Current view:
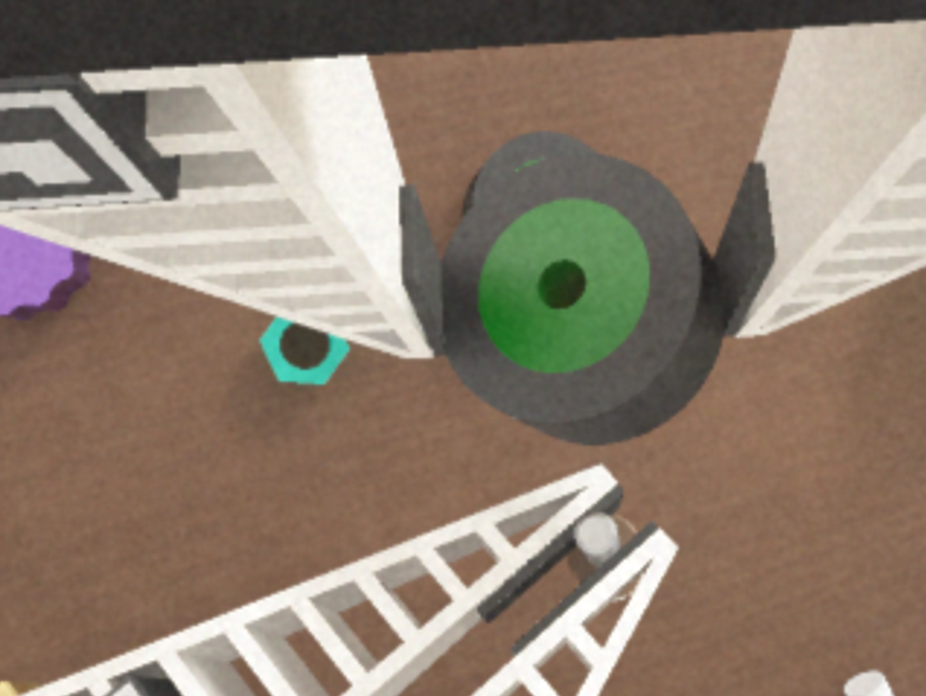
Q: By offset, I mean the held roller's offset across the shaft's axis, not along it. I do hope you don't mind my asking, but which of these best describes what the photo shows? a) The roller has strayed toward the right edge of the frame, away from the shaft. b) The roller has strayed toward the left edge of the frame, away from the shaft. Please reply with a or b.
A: a
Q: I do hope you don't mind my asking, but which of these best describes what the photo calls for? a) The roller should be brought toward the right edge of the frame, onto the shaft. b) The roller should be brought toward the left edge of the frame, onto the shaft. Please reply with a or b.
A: b
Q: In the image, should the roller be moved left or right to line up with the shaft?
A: Left
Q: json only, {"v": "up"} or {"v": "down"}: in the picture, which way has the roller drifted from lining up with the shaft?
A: {"v": "up"}
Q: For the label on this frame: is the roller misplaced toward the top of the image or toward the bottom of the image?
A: Top
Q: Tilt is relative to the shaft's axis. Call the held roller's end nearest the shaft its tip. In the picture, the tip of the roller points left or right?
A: right
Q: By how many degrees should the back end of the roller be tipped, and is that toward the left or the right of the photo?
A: 15°, toward the right.
